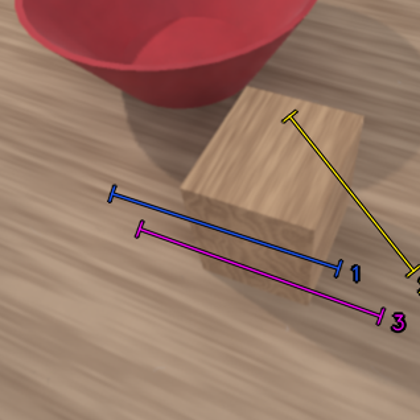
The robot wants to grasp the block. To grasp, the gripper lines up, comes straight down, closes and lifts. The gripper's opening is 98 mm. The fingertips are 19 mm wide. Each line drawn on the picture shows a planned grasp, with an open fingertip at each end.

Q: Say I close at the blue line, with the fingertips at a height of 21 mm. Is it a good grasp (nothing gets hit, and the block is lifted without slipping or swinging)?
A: Yes.
